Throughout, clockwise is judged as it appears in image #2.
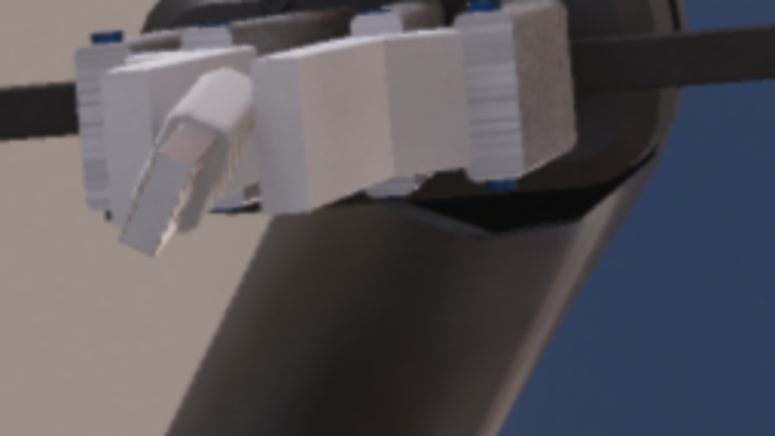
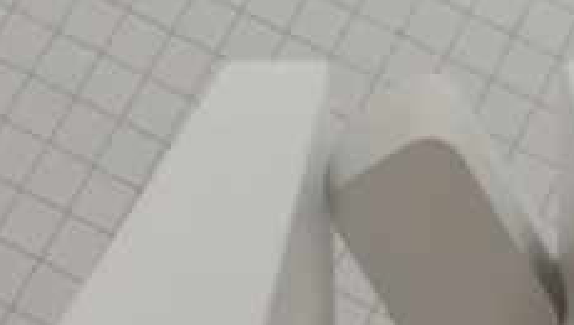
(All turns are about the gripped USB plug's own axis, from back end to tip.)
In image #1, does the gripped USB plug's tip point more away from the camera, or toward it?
toward
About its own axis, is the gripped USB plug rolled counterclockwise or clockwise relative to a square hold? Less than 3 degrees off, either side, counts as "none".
counterclockwise
